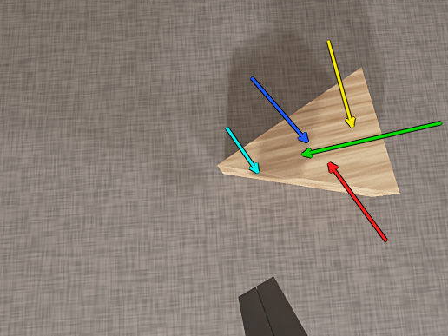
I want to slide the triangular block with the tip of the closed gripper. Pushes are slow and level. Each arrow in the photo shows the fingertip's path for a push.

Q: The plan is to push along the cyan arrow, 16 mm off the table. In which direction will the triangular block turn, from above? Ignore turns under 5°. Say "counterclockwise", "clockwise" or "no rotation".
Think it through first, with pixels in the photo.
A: The push goes from [227, 128] to [257, 171].
In the photo, it goes mostly down.
The center of mass is at [319, 147].
The push's line passes left of the center of mass.
Pushing down, left of the center of mass, turns it counterclockwise.
Answer: counterclockwise
